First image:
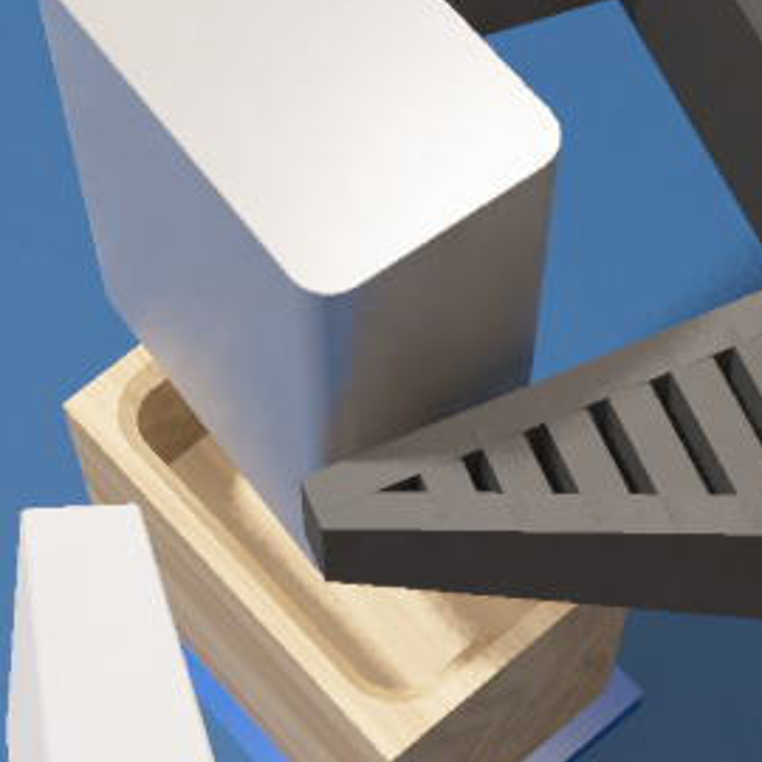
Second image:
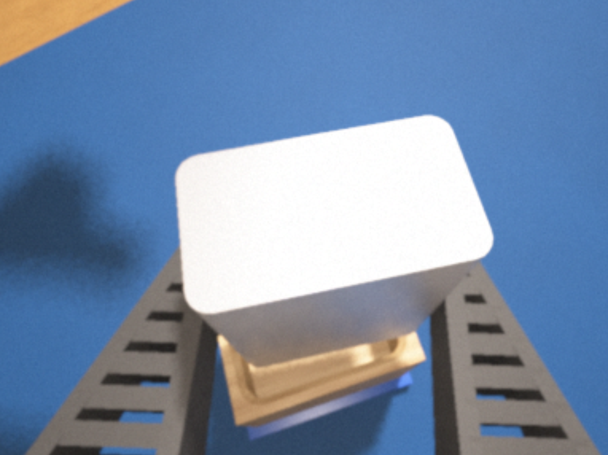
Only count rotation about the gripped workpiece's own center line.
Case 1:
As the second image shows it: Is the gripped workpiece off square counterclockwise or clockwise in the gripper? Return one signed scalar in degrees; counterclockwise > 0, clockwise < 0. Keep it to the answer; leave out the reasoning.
14
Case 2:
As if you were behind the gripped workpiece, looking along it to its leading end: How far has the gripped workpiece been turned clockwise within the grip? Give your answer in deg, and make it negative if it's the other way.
-14
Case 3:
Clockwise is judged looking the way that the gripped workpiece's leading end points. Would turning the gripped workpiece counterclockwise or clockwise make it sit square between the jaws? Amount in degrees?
Clockwise, 14°
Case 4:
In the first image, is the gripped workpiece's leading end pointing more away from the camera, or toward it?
Away
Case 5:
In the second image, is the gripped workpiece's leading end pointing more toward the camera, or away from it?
Away
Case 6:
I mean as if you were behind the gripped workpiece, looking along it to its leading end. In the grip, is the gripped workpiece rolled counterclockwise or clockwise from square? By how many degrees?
Counterclockwise, 14°
